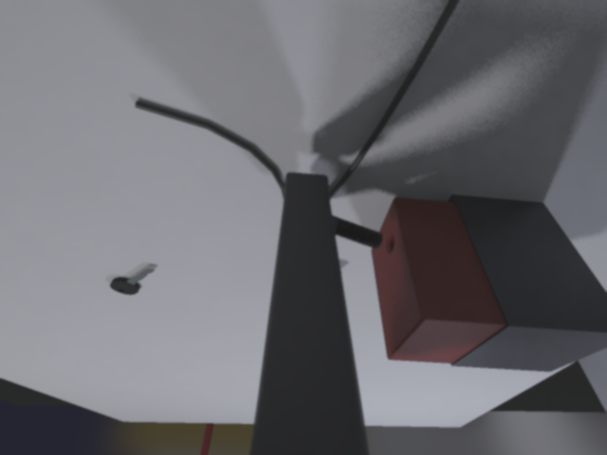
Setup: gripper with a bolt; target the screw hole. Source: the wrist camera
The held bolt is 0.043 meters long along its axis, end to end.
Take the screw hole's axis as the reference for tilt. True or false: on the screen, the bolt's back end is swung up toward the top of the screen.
True
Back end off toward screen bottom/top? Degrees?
Toward screen top, 14°
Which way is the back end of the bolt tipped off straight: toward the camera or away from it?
The back end is tipped toward the camera.
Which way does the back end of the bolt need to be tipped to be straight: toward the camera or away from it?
The back end needs to be tipped away from the camera.
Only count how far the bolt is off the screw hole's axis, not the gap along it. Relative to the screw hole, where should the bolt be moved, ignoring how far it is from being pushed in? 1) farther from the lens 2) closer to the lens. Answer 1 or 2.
1
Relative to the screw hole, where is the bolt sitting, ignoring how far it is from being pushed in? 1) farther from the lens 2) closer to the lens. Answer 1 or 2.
2
